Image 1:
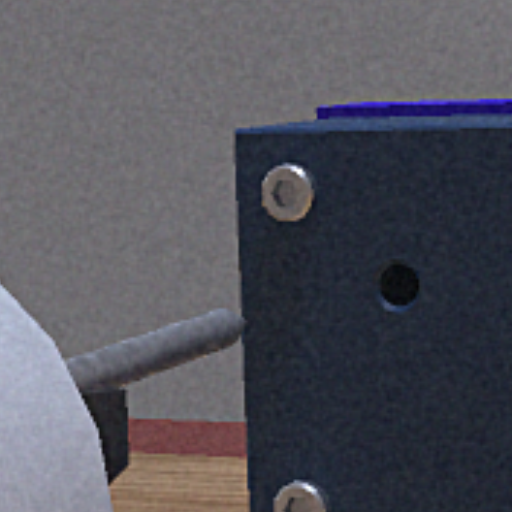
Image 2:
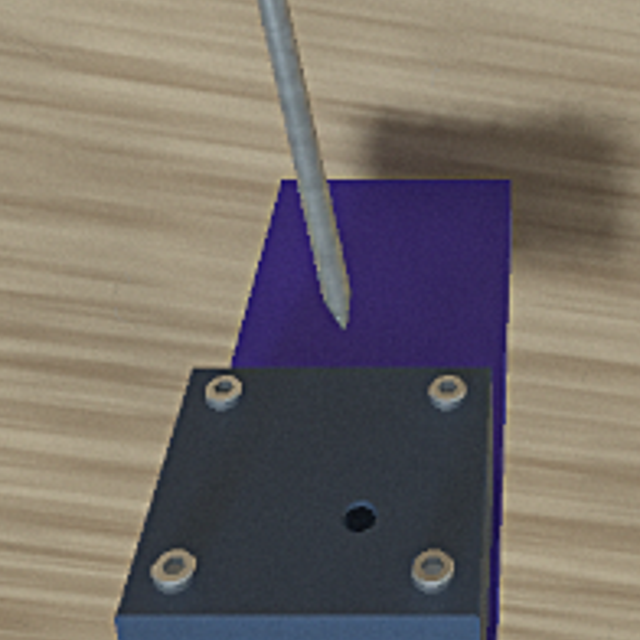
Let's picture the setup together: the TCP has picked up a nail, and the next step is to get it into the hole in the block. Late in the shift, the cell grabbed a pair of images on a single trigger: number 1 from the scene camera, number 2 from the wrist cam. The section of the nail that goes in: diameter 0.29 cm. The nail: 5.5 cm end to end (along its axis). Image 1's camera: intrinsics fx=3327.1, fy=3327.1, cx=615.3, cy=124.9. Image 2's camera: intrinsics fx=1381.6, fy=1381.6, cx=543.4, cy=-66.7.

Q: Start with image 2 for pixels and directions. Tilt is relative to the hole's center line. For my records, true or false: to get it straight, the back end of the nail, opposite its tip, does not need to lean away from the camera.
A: True
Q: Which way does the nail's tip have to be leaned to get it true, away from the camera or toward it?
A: Away
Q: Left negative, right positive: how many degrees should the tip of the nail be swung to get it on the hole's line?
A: -6°
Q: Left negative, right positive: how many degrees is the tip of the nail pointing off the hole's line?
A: 6°
